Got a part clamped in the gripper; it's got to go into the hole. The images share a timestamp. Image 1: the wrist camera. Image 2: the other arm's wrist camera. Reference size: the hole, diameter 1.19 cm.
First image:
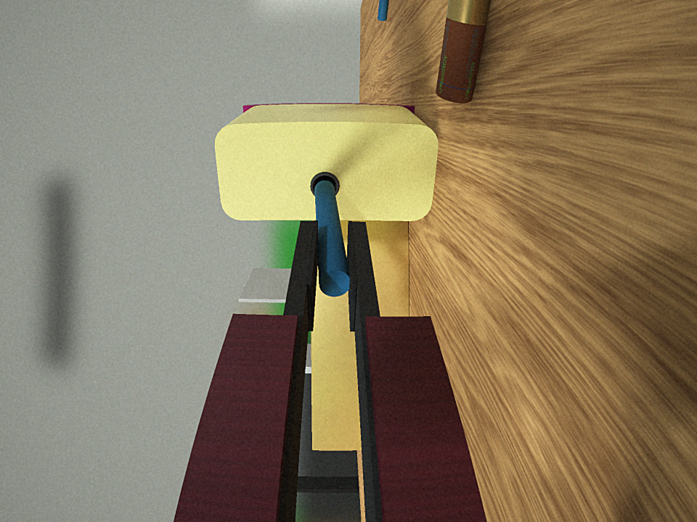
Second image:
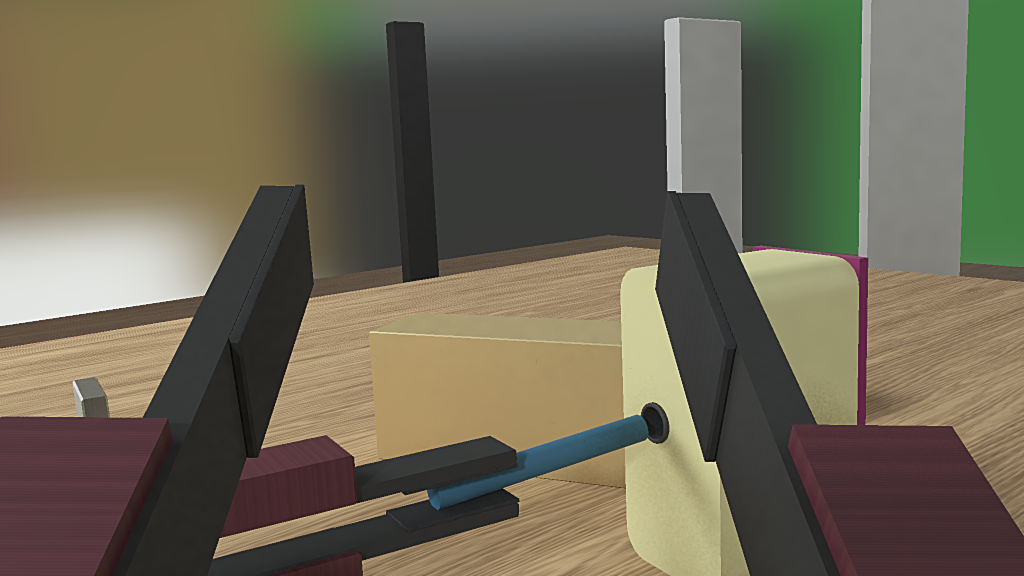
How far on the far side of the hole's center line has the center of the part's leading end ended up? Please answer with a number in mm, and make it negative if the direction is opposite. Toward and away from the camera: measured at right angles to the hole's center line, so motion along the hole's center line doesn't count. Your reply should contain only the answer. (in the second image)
-1
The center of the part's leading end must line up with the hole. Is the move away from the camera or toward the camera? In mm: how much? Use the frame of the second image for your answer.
1 mm away
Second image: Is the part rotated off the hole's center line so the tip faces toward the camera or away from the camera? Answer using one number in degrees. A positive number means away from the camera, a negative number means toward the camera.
-1
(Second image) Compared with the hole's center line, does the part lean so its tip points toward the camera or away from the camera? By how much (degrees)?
1° toward
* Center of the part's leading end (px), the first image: (324, 189)
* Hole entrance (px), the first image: (324, 186)
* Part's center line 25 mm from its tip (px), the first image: (326, 209)
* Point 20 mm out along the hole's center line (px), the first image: (323, 201)
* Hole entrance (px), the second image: (652, 423)
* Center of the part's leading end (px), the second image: (639, 427)
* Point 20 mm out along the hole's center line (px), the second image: (607, 434)
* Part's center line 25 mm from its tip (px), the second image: (582, 446)
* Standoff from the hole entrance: 6 mm
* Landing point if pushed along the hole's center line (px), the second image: (654, 424)
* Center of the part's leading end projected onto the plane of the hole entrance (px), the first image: (324, 185)
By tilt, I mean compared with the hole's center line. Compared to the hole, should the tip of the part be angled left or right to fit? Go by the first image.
Right.
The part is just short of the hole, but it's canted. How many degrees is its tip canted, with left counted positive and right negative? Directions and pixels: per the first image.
+4°
